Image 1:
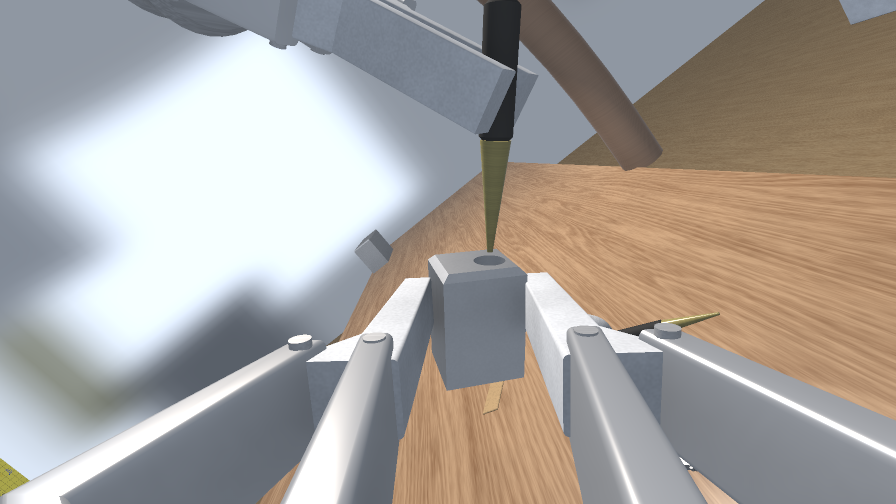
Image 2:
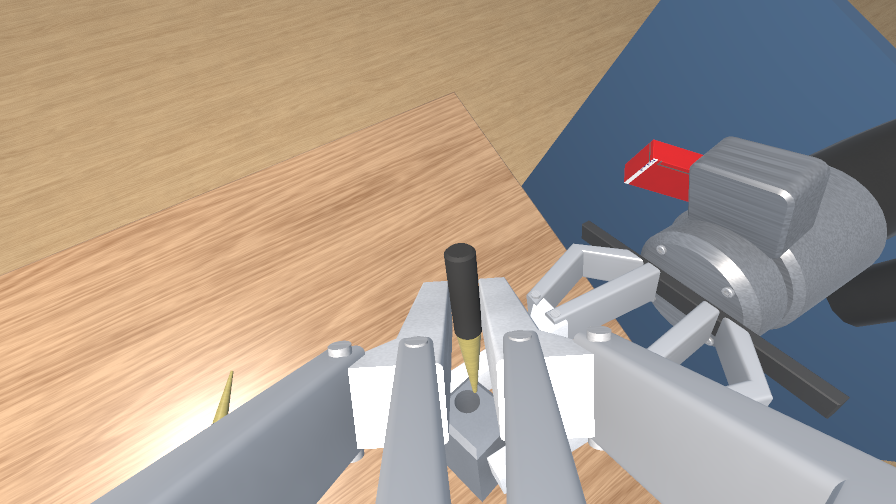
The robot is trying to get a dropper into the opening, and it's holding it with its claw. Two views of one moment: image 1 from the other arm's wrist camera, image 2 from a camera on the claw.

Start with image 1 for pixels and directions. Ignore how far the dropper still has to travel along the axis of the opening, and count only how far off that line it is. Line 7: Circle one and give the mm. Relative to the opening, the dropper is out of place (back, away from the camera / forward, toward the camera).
Forward, toward the camera, 3.9 mm
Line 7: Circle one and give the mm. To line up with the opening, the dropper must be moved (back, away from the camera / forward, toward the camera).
Back, away from the camera, 3.9 mm
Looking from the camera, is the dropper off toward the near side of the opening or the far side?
Near side
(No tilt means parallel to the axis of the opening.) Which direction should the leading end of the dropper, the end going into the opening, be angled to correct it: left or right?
right
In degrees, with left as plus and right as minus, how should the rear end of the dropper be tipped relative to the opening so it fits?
+2.5°
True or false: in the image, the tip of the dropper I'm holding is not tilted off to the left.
False
